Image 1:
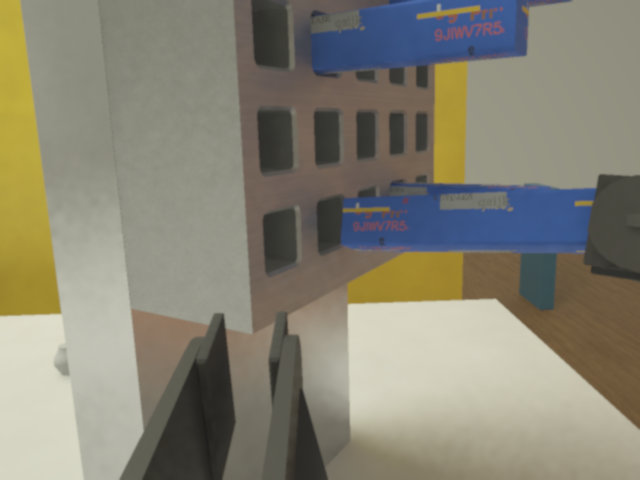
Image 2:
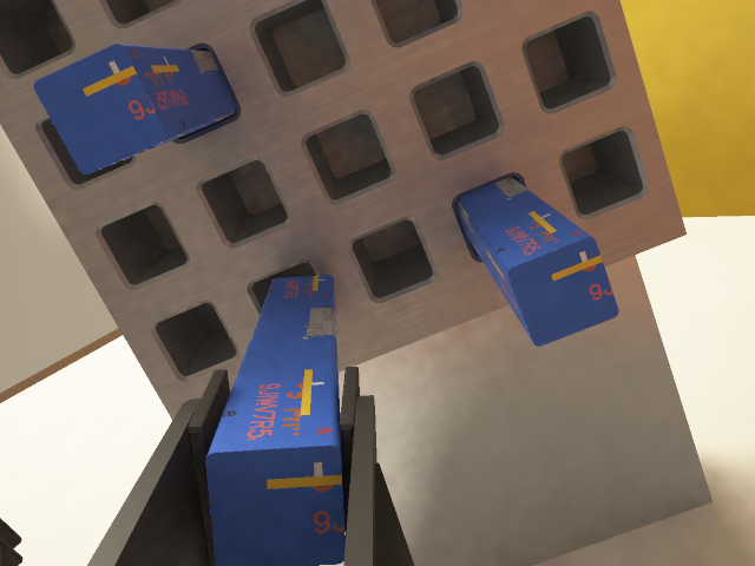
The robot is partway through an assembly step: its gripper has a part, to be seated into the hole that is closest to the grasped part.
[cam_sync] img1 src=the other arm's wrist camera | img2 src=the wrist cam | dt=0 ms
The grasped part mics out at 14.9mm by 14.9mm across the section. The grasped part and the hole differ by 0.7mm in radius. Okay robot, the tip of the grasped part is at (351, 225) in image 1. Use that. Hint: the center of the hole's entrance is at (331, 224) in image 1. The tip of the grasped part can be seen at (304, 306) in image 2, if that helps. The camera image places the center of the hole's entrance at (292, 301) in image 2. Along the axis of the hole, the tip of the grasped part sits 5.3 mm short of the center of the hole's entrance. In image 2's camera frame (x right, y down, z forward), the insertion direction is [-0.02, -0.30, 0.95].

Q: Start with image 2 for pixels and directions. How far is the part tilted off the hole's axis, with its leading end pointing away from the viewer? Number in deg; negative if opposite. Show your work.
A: If it were straight, the part would be seen about 21° from end-on
It's seen about 15° from end-on
Its tail end leans 21 - 15 = 6° toward the viewer, so its leading end points away from the viewer
Final answer: 6
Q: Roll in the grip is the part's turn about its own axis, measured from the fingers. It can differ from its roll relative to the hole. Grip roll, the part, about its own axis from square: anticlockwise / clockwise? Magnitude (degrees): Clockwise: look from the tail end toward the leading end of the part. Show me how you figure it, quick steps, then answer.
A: Across its leading end, its midline runs from (273, 308) to (335, 305)
Square in the fingers, that would run from (273, 307) to (335, 305)
So it's rolled about 0°
Final answer: 0°
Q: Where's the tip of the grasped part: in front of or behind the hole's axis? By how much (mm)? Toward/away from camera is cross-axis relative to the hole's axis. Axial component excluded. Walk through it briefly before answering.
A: Image 2: leading end at (304, 306), hole at (292, 301)
Image 1: leading end at (351, 225), hole at (331, 224)
Let g be the gap along the axis, d the offset away from image 2's camera, and s the offset to the right in image 2
s ≈ 3.1 mm
In image 2 it looks 0.3 mm out along the axis: 0.35 g + 0.94 d - 0.02 s = 0.3
In image 1 it looks 6.4 mm out along the axis: 0.87 g - 0.22 d + 0.44 s = 6.4
Solving: g = 5.4 mm, d = -1.6 mm
Final answer: 1.6 mm in front
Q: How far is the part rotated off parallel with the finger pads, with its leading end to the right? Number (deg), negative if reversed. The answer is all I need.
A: -5
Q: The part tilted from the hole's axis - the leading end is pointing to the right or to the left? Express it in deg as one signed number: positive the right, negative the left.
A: -1
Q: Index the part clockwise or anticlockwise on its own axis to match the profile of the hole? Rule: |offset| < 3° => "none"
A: Anticlockwise
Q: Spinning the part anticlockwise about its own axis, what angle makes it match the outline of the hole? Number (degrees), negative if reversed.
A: 21
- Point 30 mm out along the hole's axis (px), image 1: (421, 230)
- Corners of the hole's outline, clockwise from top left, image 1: (318, 202), (343, 195), (344, 243), (319, 253)
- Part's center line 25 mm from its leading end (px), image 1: (428, 224)
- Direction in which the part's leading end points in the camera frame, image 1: [-0.89, 0.00, 0.46]
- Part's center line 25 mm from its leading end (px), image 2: (300, 337)
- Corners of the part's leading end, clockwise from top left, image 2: (271, 278), (333, 275), (336, 334), (275, 337)
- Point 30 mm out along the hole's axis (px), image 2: (278, 350)
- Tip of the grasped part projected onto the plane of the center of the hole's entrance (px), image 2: (306, 299)
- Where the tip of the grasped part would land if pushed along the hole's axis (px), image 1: (337, 224)
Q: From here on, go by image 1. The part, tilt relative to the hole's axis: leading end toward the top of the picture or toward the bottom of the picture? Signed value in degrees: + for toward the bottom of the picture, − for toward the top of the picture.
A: 5
